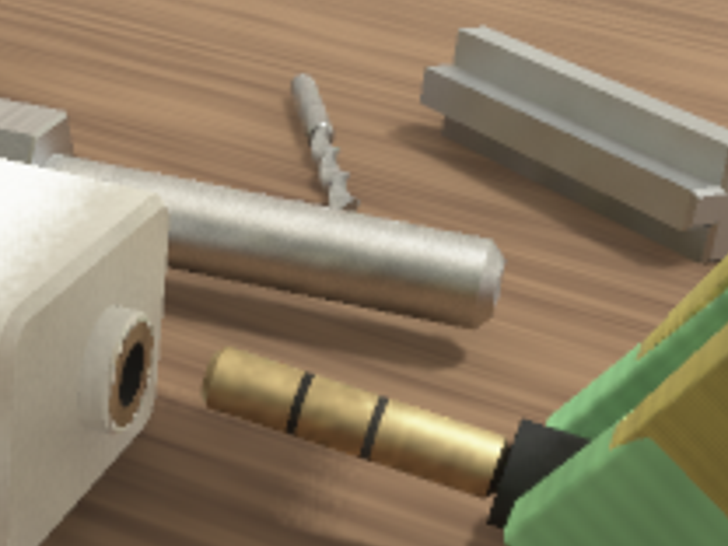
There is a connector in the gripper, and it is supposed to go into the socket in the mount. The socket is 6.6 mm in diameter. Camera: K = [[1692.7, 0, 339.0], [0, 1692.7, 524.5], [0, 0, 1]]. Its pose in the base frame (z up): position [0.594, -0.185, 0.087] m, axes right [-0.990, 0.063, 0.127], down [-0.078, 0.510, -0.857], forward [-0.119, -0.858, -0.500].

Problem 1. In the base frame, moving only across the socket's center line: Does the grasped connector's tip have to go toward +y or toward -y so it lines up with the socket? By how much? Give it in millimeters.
3 mm +y
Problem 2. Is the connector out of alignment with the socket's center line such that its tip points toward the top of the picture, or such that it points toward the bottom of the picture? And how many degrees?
5° up
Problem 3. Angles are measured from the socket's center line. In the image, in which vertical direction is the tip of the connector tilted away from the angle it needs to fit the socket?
Up
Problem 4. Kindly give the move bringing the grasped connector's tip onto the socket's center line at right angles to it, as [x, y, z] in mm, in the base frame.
[1.2, 3.5, -0.1]
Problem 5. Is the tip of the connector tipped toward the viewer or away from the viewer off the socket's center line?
Toward
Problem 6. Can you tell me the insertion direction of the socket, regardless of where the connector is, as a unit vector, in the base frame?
[0.95, -0.33, 0.00]
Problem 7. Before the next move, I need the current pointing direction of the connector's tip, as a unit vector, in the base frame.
[0.95, -0.28, 0.11]
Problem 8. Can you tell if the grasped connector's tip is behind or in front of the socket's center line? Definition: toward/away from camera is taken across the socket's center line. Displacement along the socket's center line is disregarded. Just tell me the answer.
Behind
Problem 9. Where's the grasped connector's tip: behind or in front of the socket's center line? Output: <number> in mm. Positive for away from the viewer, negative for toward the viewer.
3
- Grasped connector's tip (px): (208, 374)
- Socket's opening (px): (131, 374)
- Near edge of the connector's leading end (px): (205, 373)
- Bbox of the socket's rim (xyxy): [118, 341, 144, 408]
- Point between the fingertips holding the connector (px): (586, 537)
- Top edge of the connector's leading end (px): (215, 352)
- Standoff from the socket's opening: 7 mm
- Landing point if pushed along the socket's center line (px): (145, 359)
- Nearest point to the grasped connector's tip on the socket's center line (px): (196, 390)
